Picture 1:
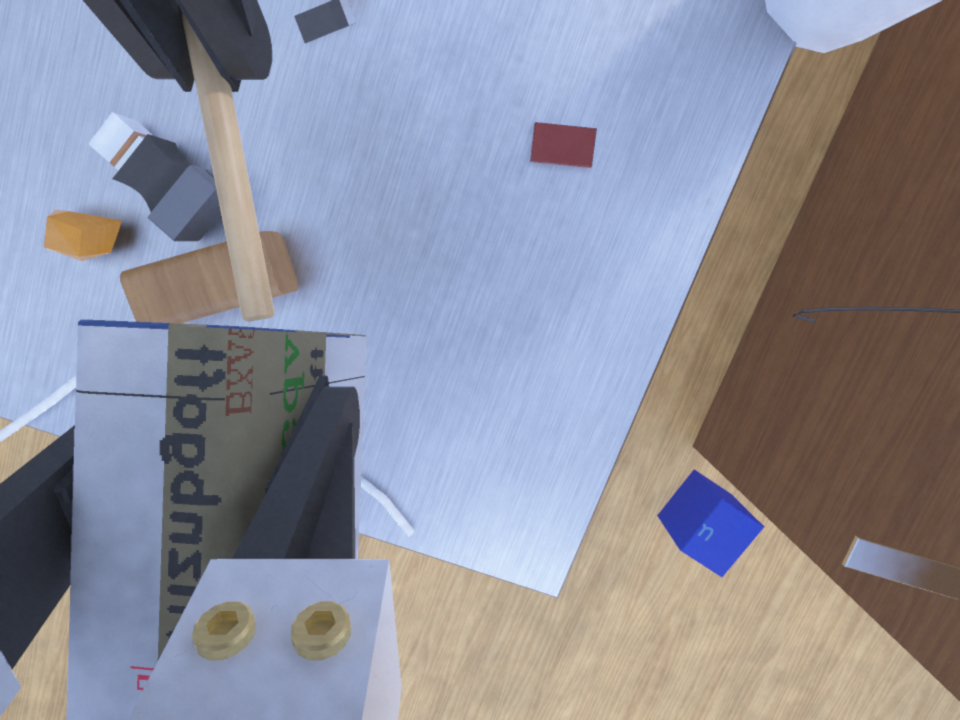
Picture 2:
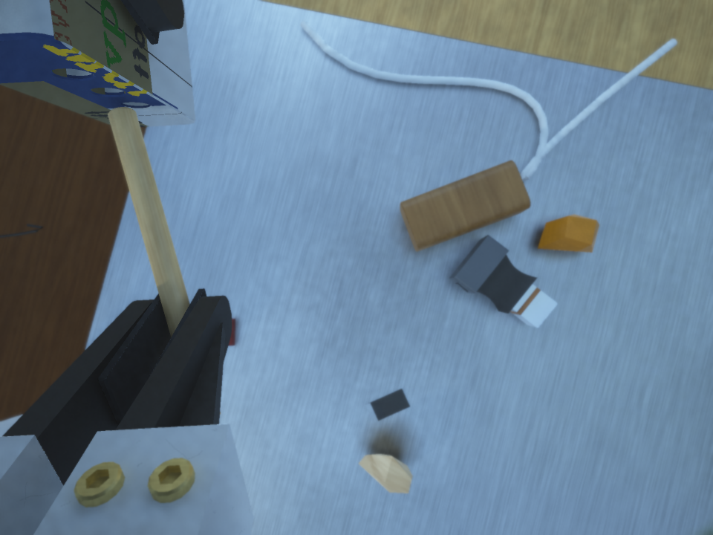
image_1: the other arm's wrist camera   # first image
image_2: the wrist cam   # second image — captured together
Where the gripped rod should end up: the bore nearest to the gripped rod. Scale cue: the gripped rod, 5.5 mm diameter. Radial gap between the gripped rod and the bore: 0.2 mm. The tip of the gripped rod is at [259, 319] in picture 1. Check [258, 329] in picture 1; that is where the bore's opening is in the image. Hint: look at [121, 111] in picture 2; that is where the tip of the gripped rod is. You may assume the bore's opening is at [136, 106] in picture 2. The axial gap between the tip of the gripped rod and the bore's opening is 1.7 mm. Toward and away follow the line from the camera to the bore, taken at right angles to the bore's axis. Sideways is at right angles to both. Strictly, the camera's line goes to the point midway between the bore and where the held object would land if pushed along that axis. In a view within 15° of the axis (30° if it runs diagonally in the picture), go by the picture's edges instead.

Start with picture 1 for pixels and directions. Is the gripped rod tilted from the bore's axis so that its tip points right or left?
right
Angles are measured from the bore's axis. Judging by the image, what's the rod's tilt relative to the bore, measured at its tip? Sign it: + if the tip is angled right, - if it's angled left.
12°
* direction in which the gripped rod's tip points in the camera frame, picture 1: [0.16, 0.98, 0.08]
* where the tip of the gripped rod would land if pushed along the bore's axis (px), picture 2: [120, 102]
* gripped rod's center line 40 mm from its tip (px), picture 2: [172, 292]
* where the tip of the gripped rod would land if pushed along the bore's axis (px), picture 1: [259, 329]
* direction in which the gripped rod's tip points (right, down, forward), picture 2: [-0.26, -0.97, -0.04]
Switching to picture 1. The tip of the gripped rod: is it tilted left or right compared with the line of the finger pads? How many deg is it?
right, 12°
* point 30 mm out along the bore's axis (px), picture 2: [151, 242]
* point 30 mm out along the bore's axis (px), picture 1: [264, 163]
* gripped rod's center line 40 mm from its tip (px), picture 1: [213, 86]
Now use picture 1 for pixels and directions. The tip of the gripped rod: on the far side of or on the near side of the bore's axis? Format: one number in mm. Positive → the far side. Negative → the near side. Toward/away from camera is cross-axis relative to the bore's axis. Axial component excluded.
-3.7
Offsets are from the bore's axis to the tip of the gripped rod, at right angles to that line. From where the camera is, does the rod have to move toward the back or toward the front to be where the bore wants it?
back
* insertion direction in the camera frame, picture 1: [-0.04, 1.00, 0.02]
